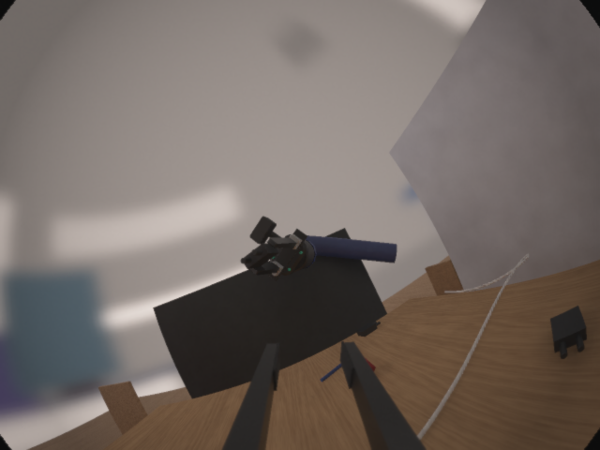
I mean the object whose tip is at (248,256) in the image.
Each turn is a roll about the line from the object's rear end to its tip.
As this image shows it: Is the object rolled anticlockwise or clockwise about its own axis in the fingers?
clockwise
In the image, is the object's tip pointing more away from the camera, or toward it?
toward
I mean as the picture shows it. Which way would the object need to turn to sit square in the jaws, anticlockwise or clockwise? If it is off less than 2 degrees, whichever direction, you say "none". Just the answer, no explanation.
anticlockwise
